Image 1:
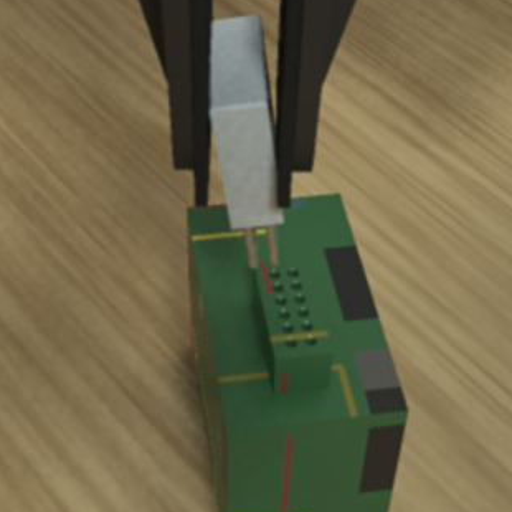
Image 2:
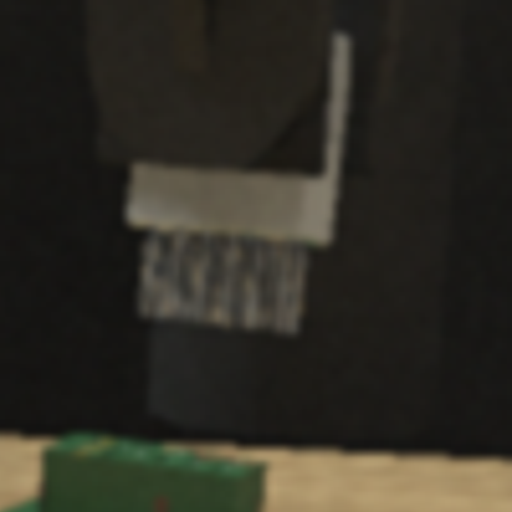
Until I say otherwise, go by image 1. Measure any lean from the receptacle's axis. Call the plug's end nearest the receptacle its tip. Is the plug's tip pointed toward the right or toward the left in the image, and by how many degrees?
Toward the right, 8°
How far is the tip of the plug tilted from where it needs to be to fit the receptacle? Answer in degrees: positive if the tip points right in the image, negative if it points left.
+8°
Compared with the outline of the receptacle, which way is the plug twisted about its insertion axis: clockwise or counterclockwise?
It's twisted clockwise.
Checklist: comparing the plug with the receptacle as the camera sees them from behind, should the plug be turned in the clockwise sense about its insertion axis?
No
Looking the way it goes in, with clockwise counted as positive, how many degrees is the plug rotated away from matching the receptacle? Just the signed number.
+7
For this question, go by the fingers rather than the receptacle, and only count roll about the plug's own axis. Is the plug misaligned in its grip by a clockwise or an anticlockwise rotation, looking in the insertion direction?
Anticlockwise
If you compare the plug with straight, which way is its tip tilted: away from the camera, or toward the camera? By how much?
Away from the camera, 2 degrees
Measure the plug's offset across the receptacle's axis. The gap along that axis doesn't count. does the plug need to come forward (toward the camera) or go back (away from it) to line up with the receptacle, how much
forward, 2.5 mm
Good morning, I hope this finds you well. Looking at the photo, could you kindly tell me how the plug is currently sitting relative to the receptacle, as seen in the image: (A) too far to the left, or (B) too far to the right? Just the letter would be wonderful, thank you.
A
